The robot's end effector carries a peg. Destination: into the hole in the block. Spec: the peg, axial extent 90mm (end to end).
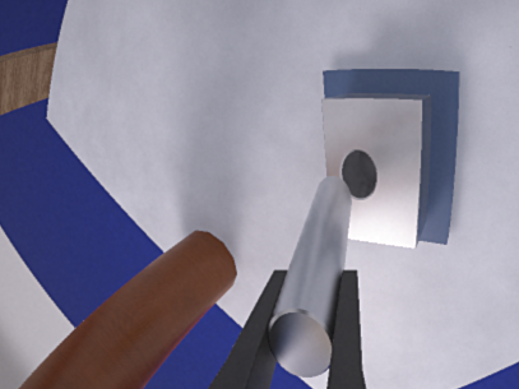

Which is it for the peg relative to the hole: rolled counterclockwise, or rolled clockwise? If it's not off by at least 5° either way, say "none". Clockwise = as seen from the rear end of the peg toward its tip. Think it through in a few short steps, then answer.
Across its tip, its midline runs from (317,201) to (350,200)
Matched to the hole, that would run from (317,201) to (350,200)
So it's rolled about 0°
So: none

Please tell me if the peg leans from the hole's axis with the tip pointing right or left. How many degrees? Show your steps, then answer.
Tip at (333,200)
50 mm back along its center line: (320,259)
If it were straight, that would be at (278,253)
The difference has a component of 39.7 px right
At about 2.73 px/mm, that's 39.7 / 2.73 = 14.5 mm
Its rear end leans asin(14.5 / 50) = 17° that way, so its tip points left
So: 17° left

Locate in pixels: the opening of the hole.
(358,175)

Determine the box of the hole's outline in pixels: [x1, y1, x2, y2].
[341, 150, 375, 198]

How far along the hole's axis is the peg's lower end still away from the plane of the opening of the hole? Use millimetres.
36.6 mm

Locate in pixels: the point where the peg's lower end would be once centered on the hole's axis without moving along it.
(332,198)

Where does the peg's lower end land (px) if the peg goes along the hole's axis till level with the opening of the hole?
(358,176)
